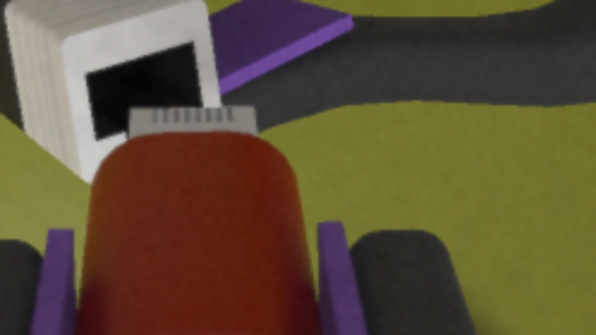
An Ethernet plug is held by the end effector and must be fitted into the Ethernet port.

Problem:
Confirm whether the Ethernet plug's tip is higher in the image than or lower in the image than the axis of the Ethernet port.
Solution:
lower

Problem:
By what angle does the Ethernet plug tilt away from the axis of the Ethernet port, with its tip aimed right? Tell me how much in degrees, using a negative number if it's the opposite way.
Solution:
26

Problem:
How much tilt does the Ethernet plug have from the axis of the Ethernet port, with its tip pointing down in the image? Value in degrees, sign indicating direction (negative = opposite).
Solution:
-4

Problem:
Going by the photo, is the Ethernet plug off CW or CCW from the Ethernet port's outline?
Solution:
It's off 7° CW.

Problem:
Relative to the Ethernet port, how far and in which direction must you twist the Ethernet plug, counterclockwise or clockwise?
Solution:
Twist it 7° counterclockwise.
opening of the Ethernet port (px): [145, 90]
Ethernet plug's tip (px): [193, 139]
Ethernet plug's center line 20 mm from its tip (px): [195, 232]
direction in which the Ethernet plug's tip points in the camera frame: [0.00, -0.19, 0.98]
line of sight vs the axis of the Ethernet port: 30°
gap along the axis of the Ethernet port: 0.0128 m
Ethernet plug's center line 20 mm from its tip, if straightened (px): [298, 209]
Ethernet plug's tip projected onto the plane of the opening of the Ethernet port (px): [136, 102]
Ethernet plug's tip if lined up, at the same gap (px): [201, 126]
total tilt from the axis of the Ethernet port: 26°
